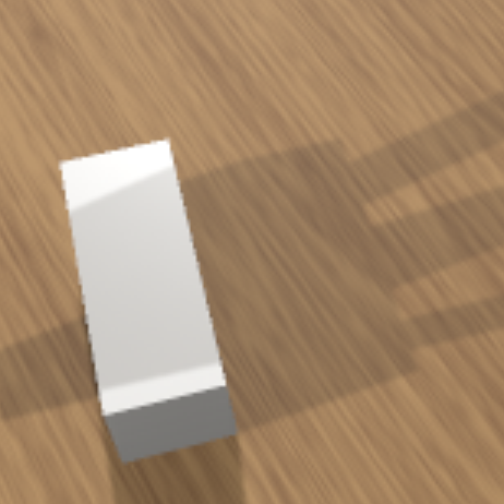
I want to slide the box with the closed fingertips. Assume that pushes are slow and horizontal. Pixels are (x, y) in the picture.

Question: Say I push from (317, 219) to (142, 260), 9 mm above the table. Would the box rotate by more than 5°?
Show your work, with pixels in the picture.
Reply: In the picture, it goes mostly left.
The center of mass is at (146, 293). Projected to the push's height, it's at (148, 299).
The push's line passes above the center of mass.
Pushing left, above the center of mass, turns it counterclockwise.
Answer: Yes
